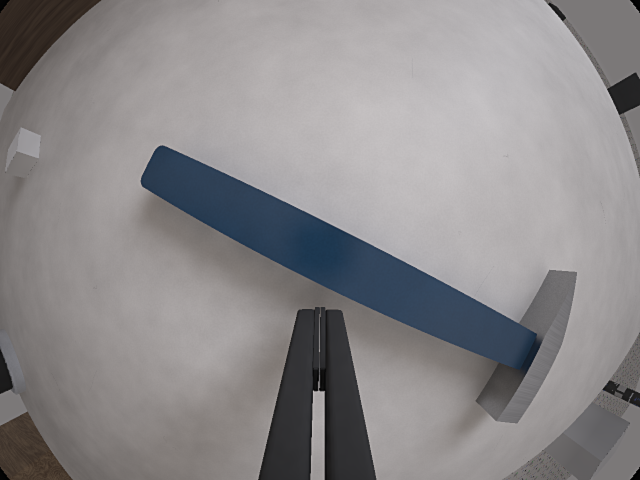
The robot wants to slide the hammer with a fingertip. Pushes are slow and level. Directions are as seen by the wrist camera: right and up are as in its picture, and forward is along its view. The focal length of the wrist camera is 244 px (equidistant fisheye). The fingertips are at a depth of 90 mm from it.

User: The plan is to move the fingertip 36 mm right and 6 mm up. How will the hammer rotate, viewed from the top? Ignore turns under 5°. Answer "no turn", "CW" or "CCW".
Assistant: CW

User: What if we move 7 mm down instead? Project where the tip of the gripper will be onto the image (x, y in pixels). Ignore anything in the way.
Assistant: (319, 337)
